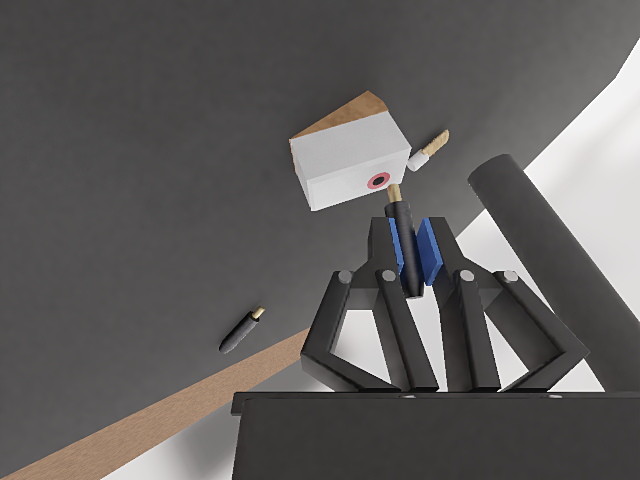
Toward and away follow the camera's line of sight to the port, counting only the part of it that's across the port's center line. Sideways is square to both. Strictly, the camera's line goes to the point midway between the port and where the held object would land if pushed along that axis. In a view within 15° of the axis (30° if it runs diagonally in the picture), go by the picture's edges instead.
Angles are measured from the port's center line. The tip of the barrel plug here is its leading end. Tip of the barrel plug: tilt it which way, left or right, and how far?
15.8° to the left

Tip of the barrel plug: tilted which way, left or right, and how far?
15.8° to the right

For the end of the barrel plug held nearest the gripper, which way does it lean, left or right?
left

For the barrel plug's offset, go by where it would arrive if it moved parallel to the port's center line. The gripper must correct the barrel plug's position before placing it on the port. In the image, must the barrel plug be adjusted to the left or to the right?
To the left

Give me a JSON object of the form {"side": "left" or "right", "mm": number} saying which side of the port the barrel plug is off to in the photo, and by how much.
{"side": "right", "mm": 4}

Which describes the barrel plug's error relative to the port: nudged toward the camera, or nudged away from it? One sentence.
It's nudged away from the camera.
